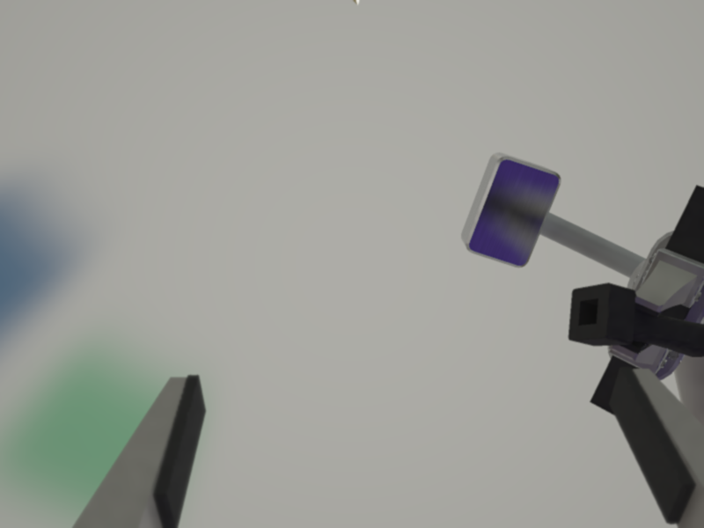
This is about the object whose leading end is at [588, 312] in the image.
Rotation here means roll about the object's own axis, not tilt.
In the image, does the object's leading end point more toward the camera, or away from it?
toward
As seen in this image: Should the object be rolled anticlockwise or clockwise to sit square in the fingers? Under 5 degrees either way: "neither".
clockwise
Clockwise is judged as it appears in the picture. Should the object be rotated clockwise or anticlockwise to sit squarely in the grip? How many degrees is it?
clockwise, 30 degrees
